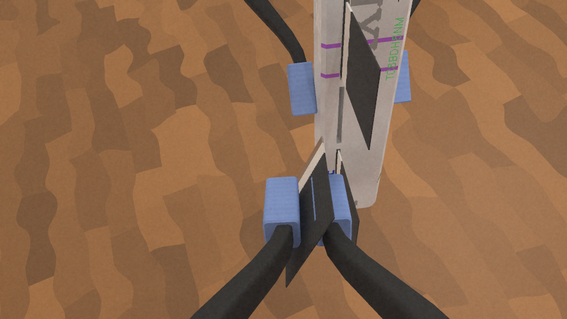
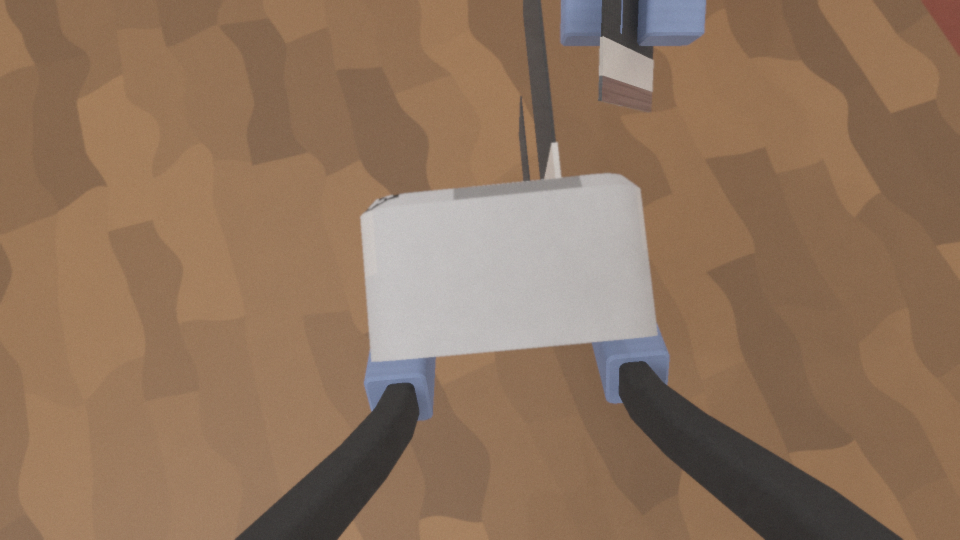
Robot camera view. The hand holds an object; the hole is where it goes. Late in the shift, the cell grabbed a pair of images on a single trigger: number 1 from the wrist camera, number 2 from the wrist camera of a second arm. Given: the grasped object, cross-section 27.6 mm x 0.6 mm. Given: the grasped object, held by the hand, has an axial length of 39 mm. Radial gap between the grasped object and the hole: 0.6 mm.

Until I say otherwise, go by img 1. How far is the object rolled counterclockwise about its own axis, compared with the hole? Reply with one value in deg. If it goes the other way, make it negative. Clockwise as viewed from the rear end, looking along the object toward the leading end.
-28.8

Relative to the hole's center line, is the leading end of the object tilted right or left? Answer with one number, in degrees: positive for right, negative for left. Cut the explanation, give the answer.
+3.2

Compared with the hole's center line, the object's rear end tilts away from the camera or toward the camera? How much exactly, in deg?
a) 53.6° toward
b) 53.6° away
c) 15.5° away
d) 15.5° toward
d

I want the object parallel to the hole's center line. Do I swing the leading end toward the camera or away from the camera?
toward

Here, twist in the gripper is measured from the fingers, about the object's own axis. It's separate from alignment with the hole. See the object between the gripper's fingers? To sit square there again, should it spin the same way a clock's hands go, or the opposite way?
It should spin the opposite way to a clock's hands, by 28.7°.
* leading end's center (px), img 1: (303,168)
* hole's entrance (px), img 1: (340,117)
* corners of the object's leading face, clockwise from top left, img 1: (320,137), (322,138), (288,196), (286,196)
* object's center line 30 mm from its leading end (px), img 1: (307,229)
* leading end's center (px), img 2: (627,107)
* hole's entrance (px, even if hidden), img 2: (541,249)
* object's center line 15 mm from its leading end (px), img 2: (630,20)
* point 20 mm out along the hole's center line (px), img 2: (530,141)
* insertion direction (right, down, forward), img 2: [0.09, 0.99, -0.10]
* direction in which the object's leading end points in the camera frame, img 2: [0.00, 0.99, 0.16]
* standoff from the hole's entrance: 24.1 mm
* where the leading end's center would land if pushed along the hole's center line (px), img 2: (643,239)
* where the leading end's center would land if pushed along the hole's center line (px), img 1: (294,121)

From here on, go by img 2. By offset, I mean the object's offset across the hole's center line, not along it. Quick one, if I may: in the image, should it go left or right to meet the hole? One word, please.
left

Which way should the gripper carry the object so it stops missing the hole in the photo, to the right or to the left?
It should carry it to the left.

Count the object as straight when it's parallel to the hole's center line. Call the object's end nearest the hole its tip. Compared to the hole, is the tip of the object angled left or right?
Left.
